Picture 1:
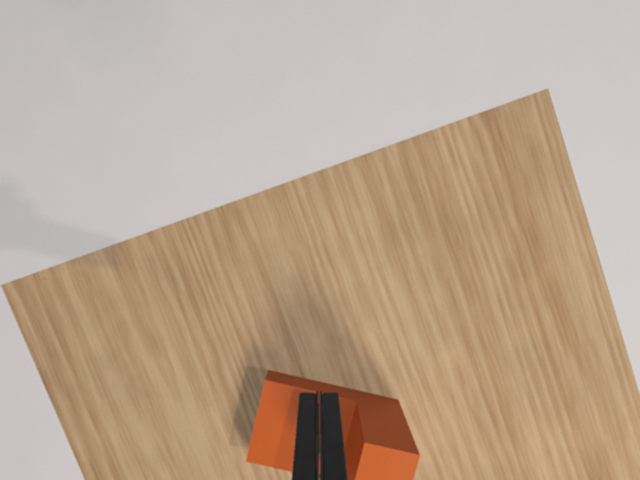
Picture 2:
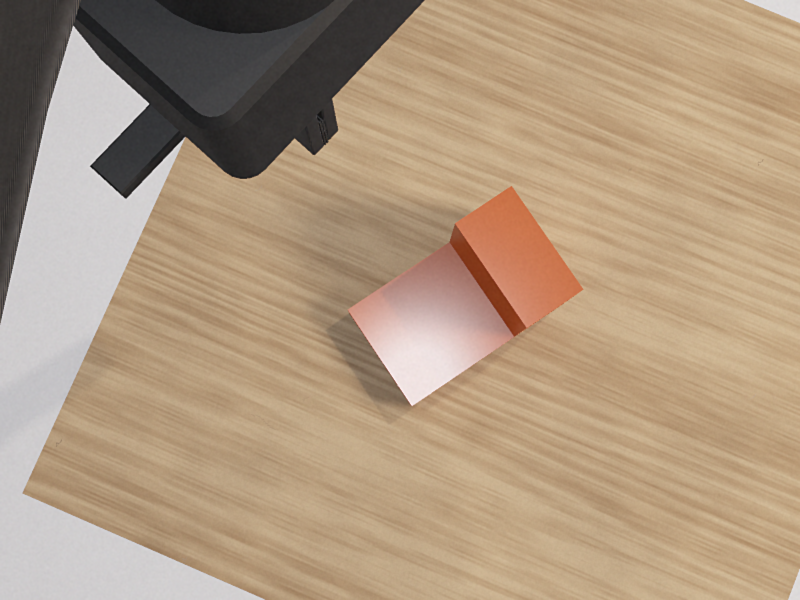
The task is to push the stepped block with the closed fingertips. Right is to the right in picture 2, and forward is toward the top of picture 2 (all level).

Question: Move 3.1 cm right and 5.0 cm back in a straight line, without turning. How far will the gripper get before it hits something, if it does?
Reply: All the way
